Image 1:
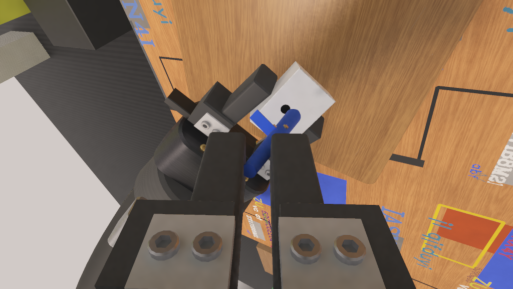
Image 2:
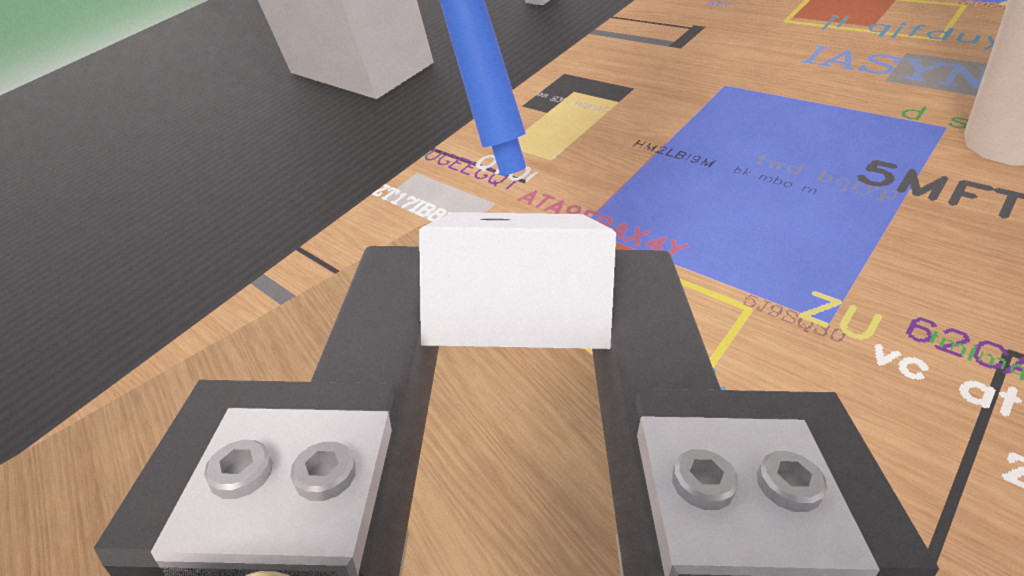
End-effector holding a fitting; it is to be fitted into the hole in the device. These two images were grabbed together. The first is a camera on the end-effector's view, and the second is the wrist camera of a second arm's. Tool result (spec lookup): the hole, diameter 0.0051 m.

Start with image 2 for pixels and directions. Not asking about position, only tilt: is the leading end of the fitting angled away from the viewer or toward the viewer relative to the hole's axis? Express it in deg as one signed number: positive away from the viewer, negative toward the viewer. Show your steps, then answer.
If it were straight, the fitting would be seen about 91° from end-on
It's seen about 82° from end-on
Its back end leans 91 - 82 = 9° toward the viewer, so its leading end points away from the viewer
=> 9
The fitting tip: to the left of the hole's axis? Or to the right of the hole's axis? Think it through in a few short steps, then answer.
Leading end at (513, 171), hole at (495, 219)
Gap along the axis ≈ 7.5 mm
Pushed straight in, it lands at (512, 218)
Its miss has a component of 17.3 px to the right
Scale that way ≈ 6.21 px/mm
Offset = 17.3 / 6.21 = 2.8 mm
=> Right
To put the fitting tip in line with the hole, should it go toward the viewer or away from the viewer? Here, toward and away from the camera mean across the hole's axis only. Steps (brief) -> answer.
Image 2: leading end at (513, 171), hole at (495, 219)
Image 1: leading end at (295, 113), hole at (285, 109)
Let g be the gap along the axis, d the offset away from image 2's camera, and s the offset to the right in image 2
s ≈ 2.8 mm
In image 2 it looks 7.7 mm out along the axis: 1.0 g + 0.07 d = 7.7
In image 1 it looks 4.0 mm across the axis (right is positive): 0.84 d + 0.54 s = 4.0
Solving: g = 7.5 mm, d = 3.0 mm
=> Toward
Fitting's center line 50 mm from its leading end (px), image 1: (263, 152)
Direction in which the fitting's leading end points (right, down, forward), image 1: [0.33, -0.36, 0.87]
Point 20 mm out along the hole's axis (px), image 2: (496, 87)
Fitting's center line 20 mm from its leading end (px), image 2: (474, 42)
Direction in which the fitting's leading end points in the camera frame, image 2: [0.29, 0.90, 0.33]
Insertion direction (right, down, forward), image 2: [-0.01, 0.98, 0.19]
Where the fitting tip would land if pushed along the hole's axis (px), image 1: (293, 108)
